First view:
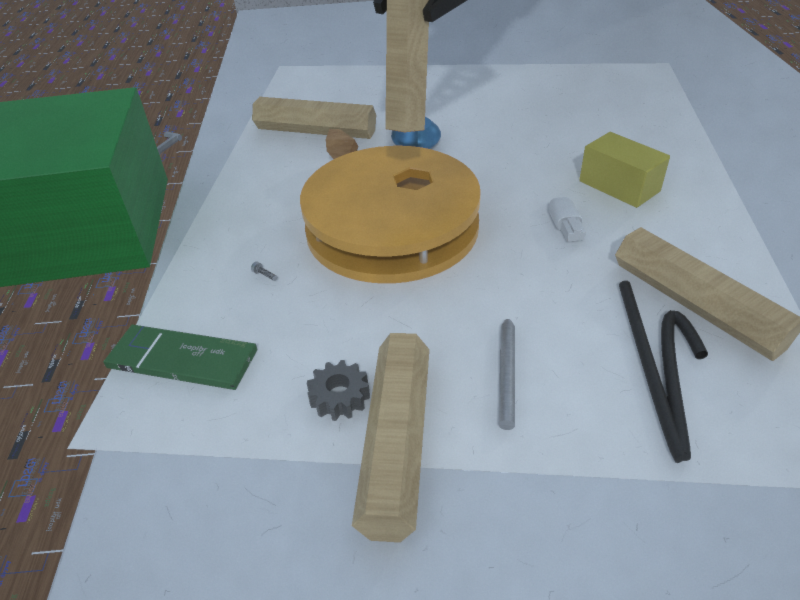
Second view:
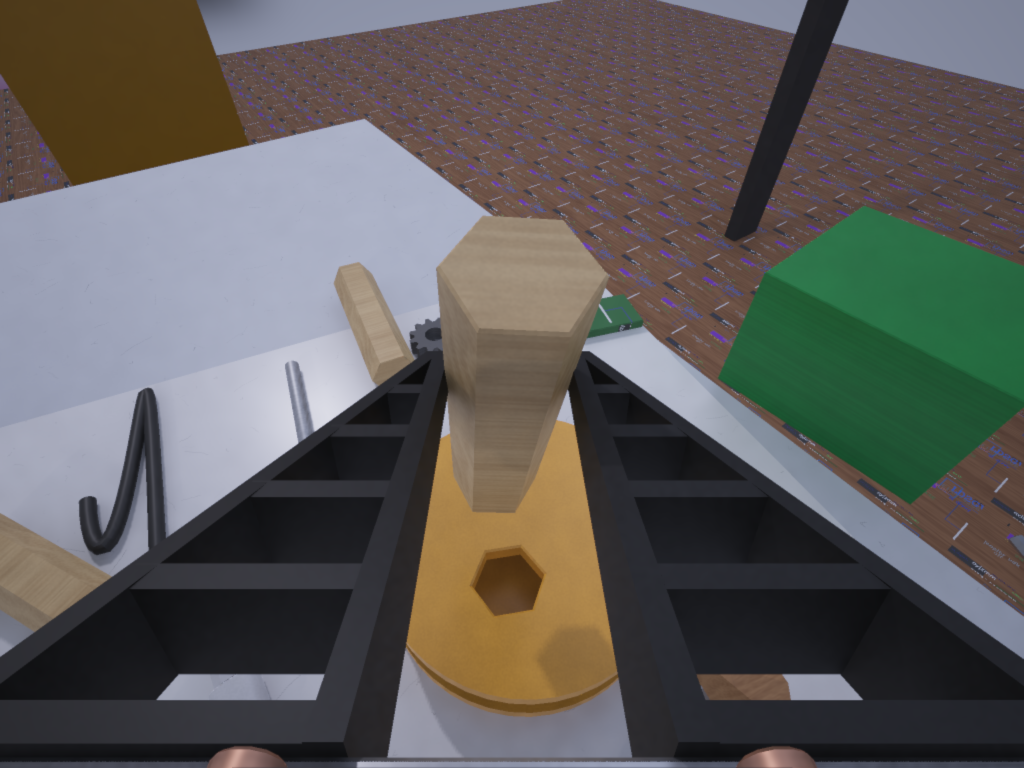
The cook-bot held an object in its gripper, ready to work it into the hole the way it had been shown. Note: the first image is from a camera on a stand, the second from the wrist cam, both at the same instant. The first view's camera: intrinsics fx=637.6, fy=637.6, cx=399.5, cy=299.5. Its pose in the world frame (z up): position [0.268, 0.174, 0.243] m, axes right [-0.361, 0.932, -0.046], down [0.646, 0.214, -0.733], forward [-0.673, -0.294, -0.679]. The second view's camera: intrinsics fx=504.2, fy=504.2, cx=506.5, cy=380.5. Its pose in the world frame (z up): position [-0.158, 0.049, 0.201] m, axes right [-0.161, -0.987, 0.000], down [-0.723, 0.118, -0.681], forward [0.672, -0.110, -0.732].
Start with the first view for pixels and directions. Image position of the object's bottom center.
[404, 127]
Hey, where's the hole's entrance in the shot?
[413, 178]
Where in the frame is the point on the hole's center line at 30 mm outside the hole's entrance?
[411, 138]
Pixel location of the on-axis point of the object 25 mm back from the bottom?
[406, 85]
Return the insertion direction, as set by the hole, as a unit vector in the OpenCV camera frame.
[0.05, 0.73, 0.68]
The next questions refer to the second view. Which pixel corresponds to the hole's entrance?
[508, 579]
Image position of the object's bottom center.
[494, 477]
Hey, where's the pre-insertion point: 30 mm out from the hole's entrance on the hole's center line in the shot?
[508, 544]
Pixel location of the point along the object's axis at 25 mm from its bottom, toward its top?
[498, 451]
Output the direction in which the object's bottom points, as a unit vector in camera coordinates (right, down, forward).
[-0.07, 0.48, 0.87]
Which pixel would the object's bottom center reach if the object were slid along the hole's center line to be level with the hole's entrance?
[496, 540]
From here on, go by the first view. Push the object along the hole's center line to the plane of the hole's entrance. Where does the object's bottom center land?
[407, 191]
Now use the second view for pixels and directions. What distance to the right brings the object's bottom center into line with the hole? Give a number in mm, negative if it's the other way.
4.4
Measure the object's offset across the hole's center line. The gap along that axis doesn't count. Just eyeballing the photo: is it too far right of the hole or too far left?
It's too far left.
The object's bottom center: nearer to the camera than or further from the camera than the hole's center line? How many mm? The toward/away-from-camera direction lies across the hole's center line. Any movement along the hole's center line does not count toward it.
16.0 mm further
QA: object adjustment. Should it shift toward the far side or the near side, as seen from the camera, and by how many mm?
Near side, 16.0 mm
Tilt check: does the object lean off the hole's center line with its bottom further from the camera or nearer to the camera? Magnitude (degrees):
14° further
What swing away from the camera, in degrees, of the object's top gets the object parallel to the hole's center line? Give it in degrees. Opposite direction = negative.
14
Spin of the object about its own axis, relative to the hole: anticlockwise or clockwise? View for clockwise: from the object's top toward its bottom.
Clockwise
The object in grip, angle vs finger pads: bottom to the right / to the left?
Left
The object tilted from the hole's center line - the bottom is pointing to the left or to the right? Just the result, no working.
Left
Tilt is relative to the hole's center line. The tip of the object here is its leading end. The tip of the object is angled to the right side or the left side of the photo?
It is angled to the left side.
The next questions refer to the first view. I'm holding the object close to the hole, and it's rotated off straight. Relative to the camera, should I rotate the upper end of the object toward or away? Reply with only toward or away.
toward
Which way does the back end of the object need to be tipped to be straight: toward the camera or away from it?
The back end needs to be tipped toward the camera.
